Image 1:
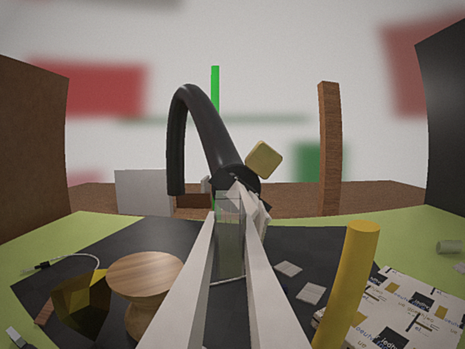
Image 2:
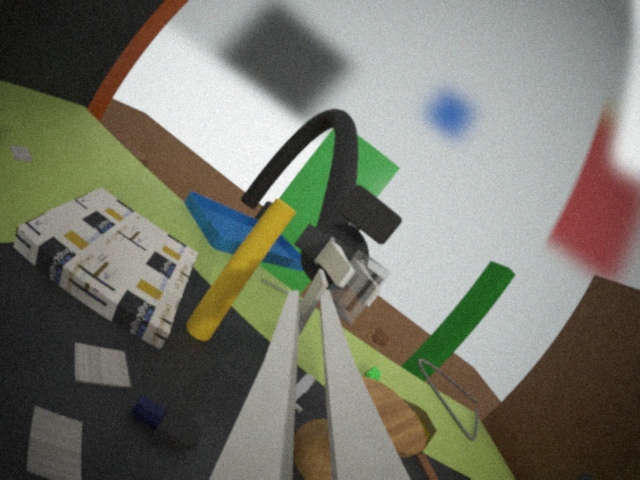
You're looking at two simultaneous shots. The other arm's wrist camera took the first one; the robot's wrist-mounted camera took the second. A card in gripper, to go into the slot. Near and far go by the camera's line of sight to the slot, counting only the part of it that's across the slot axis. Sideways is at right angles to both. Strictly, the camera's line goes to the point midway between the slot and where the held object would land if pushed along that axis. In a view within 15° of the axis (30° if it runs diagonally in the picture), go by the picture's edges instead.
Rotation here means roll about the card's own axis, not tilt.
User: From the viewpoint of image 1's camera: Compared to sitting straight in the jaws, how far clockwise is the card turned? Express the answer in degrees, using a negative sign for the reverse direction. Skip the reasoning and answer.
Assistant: -30

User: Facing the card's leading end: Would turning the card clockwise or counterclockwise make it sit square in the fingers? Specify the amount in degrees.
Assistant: clockwise, 30°

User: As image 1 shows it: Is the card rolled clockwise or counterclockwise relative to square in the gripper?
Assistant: counterclockwise
